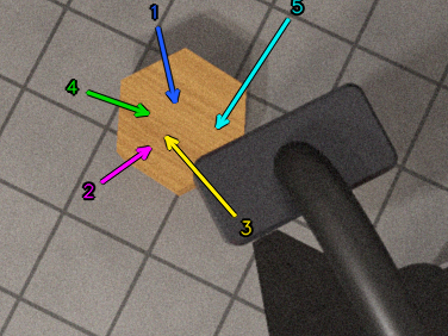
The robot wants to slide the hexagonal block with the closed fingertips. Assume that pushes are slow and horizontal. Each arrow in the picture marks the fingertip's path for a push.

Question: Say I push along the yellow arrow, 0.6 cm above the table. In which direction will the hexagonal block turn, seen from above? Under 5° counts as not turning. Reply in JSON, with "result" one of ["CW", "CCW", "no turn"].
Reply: {"result": "CW"}
